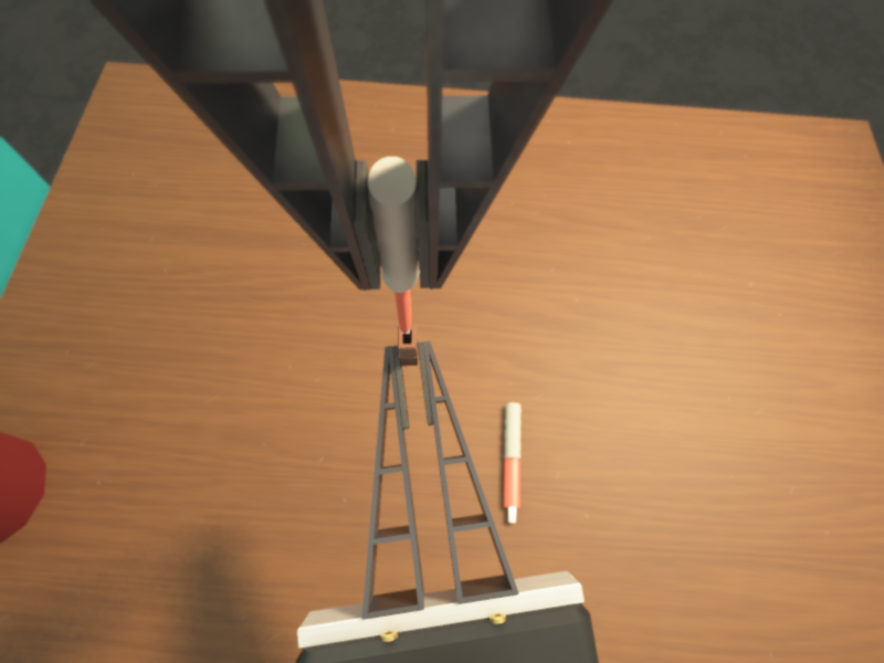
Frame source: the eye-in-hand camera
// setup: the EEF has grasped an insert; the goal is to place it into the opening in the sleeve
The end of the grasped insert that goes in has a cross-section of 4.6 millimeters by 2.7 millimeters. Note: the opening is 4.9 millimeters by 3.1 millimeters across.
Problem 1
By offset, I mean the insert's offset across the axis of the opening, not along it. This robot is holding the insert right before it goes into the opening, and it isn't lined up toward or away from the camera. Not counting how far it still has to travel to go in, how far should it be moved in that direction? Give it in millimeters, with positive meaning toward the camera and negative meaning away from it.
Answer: +1.0 mm
